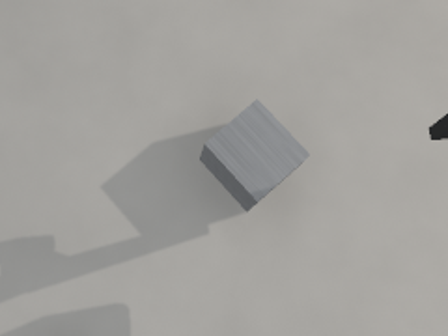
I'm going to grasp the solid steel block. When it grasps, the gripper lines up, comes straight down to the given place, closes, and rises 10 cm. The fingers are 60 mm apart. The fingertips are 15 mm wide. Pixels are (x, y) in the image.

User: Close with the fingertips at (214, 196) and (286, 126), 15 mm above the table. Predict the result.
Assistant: It's held firmly, and lifts cleanly.
